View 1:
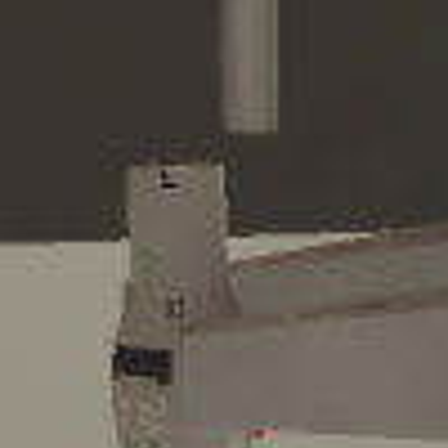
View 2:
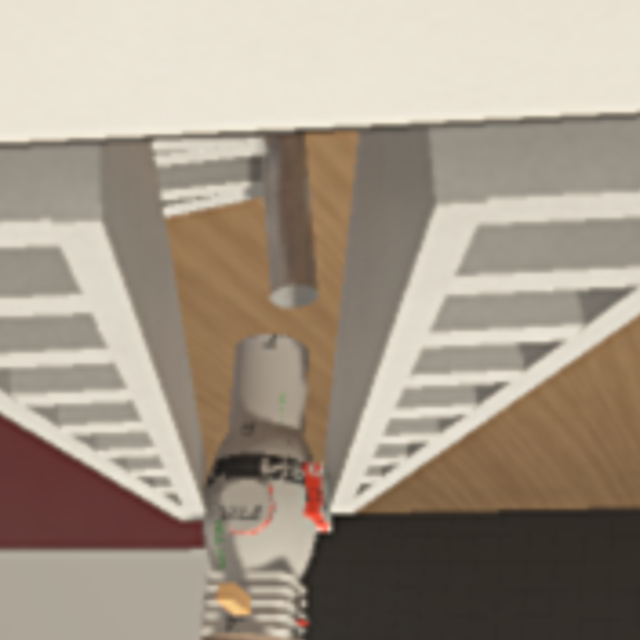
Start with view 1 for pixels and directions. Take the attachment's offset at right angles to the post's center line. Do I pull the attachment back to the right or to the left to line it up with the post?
right
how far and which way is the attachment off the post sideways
10.3 mm left
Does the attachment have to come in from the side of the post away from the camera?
No
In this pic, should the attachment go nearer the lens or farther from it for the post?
Farther
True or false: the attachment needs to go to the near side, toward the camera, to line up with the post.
False
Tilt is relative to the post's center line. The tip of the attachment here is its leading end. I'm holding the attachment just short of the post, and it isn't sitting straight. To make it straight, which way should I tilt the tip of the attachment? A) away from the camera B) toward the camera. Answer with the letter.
B
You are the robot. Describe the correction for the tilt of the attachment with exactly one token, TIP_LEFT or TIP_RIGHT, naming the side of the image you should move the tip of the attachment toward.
TIP_RIGHT
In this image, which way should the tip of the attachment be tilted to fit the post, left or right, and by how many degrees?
Right, 2.7 degrees
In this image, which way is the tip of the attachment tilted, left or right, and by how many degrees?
Left, 2.7 degrees
